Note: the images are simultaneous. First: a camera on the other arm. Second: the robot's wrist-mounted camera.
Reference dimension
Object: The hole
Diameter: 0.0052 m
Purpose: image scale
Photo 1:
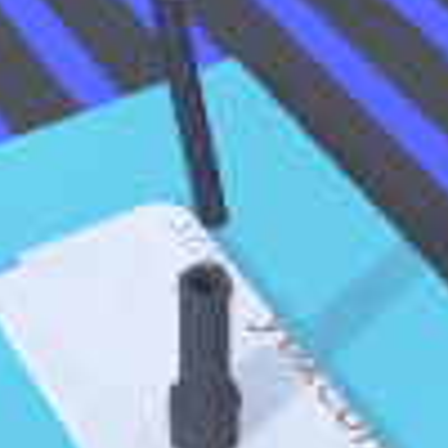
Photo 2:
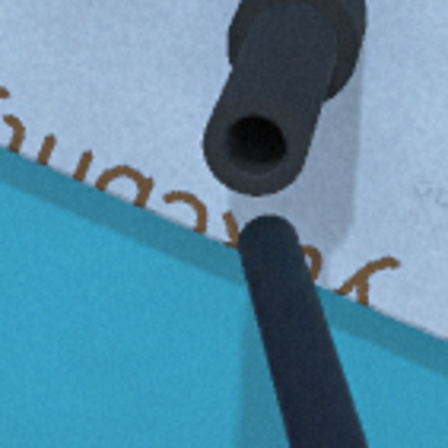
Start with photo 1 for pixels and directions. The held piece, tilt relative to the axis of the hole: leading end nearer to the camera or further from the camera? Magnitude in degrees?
Nearer, 9°
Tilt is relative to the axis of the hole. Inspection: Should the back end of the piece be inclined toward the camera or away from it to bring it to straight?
The back end should be inclined 9° toward the camera.
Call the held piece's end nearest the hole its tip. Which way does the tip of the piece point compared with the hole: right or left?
Right
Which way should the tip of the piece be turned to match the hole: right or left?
Left
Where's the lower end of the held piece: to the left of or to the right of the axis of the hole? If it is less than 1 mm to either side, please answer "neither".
Right
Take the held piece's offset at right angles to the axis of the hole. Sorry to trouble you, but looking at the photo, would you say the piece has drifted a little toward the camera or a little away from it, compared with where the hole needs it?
away
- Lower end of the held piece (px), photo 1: (213, 221)
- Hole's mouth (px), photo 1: (205, 281)
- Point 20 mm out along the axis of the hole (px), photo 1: (205, 193)
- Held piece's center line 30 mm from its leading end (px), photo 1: (180, 64)
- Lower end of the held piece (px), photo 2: (268, 243)
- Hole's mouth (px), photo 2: (254, 146)
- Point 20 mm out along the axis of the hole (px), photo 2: (222, 233)
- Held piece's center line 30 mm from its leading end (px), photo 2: (318, 410)
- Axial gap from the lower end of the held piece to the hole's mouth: 9 mm
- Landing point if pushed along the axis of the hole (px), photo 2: (280, 204)
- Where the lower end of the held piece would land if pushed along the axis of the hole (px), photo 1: (213, 258)
